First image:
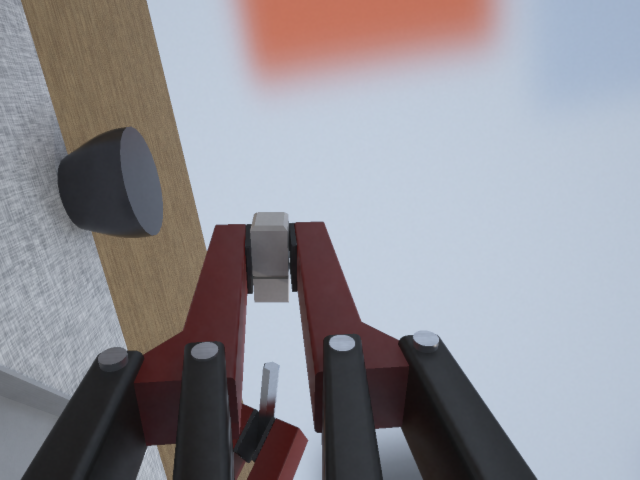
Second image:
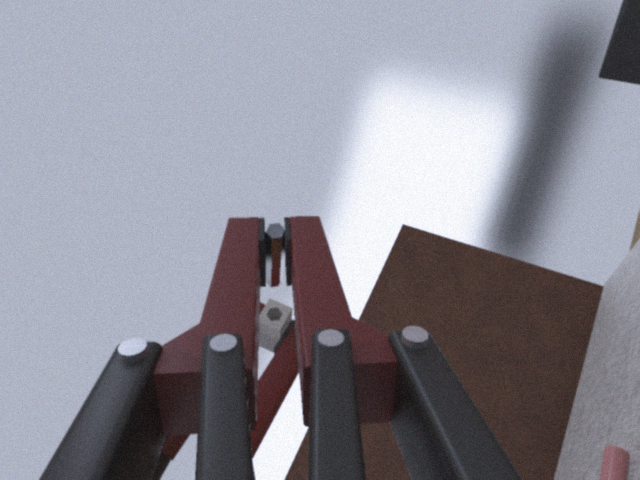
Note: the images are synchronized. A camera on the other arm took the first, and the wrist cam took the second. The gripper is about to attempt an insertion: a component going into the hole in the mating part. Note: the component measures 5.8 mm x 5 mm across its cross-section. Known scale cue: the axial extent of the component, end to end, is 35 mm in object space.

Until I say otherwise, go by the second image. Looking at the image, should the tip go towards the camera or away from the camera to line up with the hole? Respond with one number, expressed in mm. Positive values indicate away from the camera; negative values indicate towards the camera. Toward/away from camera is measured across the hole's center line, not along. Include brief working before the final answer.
The second image: tip at (273, 280), hole at (274, 314)
The first image: tip at (271, 366), hole at (272, 292)
Let g be the gap along the axis, d the offset away from the second image's camera, and s the offset to the right in the second image
s ≈ 0.2 mm
In the second image it looks 11.1 mm out along the axis: 0.47 g + 0.88 d = 11.1
In the first image it looks 23.4 mm out along the axis: 0.83 g - 0.47 d - 0.31 s = 23.4
Solving: g = 27.2 mm, d = -1.9 mm
Answer: 1.9
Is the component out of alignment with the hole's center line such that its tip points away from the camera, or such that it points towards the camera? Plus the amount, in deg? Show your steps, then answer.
If it were straight, the component would be seen about 32° from end-on
It's seen about 22° from end-on
Its back end leans 32 - 22 = 10° towards the camera, so its tip points away from the camera
Answer: Away, 10°
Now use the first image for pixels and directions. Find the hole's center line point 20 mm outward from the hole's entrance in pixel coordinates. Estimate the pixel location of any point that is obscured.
(274, 344)
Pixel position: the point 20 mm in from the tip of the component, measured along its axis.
(266, 416)
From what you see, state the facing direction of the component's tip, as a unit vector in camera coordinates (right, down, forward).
[0.11, -0.93, -0.34]
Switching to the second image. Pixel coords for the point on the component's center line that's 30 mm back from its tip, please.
(275, 238)
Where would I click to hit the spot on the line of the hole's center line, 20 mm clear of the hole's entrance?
(273, 286)
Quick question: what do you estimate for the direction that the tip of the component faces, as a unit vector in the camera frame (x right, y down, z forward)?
[-0.10, 0.46, 0.88]
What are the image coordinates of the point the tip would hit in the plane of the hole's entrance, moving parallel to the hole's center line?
(275, 318)
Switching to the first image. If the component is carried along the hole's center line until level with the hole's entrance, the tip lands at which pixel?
(268, 295)
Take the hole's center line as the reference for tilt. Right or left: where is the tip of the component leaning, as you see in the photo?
right
